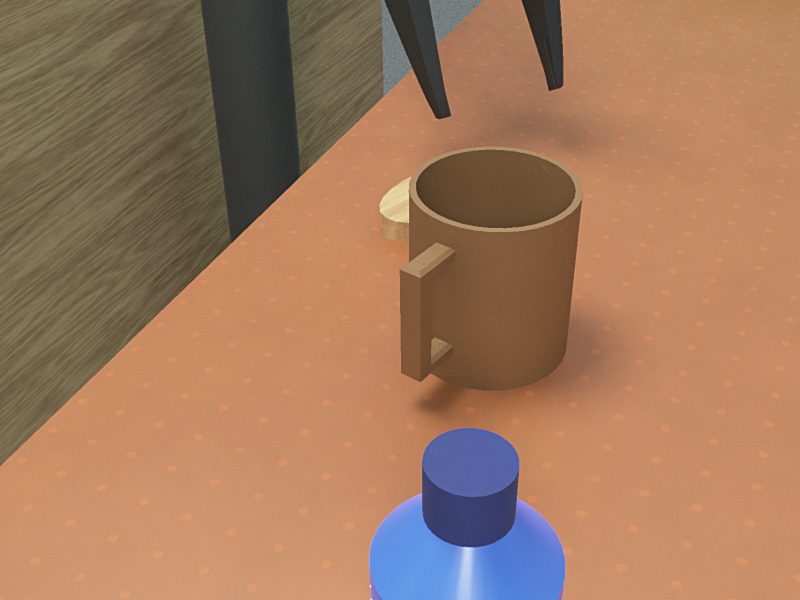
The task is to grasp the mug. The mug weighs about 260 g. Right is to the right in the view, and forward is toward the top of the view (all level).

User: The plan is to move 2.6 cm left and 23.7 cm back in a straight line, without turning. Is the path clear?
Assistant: No
